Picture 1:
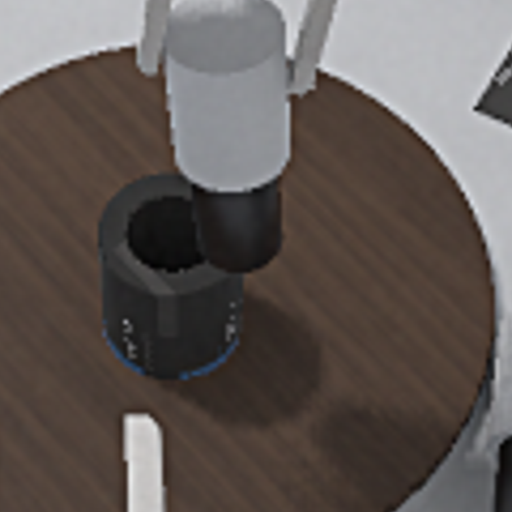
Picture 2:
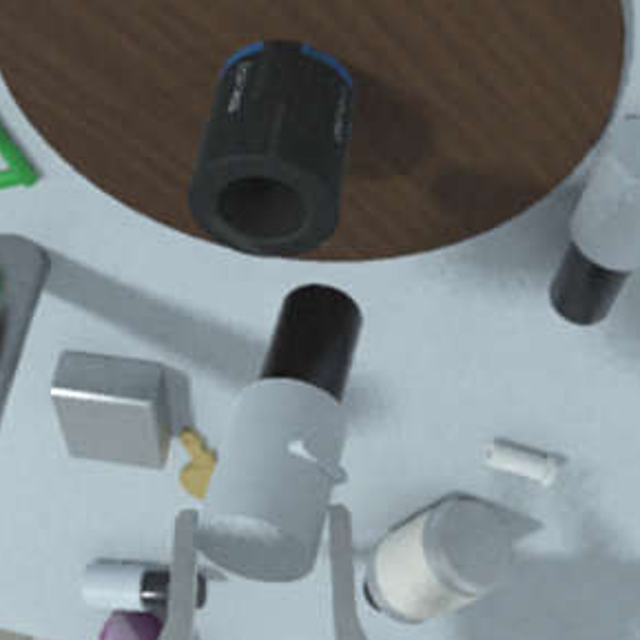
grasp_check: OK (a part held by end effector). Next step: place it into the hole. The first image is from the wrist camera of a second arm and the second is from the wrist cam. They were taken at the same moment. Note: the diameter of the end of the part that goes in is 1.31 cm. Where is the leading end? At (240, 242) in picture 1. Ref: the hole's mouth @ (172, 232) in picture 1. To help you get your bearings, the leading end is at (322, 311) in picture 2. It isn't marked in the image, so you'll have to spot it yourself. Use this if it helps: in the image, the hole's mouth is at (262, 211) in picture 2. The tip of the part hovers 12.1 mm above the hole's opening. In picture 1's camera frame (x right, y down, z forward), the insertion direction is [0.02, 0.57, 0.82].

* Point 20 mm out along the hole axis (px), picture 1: (172, 160)
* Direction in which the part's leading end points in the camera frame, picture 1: [0.10, 0.66, 0.75]
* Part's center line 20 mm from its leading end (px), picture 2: (294, 409)
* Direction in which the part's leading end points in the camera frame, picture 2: [0.21, -0.75, 0.62]
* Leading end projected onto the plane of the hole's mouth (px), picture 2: (331, 253)
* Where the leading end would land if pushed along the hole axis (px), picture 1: (237, 283)
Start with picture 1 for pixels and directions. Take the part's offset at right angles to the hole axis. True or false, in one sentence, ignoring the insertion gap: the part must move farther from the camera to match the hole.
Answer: True, it must move farther from the camera.
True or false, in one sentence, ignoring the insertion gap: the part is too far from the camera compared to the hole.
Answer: False, it is not too far from the camera.
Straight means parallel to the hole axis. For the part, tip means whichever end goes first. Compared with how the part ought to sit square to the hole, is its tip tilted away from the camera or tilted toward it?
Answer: Toward it
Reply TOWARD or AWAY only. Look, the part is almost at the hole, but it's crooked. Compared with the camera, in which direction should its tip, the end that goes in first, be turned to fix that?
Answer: AWAY
